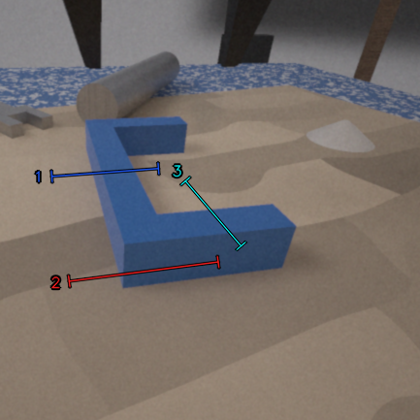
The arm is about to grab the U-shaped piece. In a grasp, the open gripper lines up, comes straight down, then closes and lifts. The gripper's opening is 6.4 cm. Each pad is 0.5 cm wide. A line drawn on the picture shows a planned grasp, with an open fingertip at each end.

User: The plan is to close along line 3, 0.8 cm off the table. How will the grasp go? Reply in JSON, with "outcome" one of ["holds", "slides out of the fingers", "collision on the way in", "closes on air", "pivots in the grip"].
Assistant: {"outcome": "collision on the way in"}
